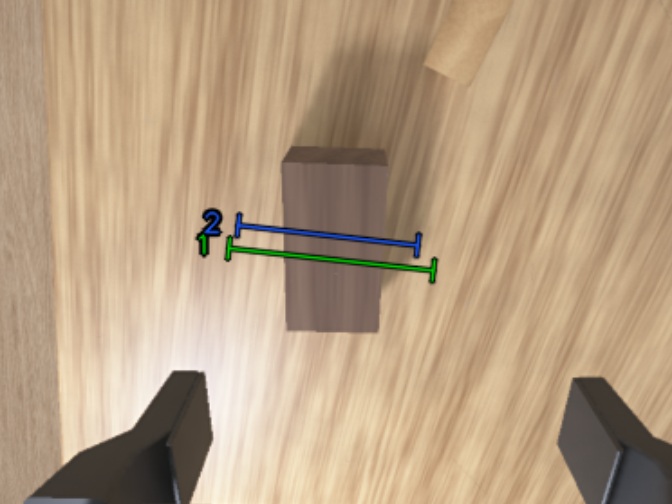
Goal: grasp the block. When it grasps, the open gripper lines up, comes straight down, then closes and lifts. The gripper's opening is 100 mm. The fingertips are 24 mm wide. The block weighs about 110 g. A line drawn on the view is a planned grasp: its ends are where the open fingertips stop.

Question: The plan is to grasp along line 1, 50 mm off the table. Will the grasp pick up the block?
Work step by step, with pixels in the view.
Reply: Open fingertips: [228, 248] and [433, 270]
Way in: clear.
Between the pads: nothing. They close 11 mm short of it.
Answer: No.
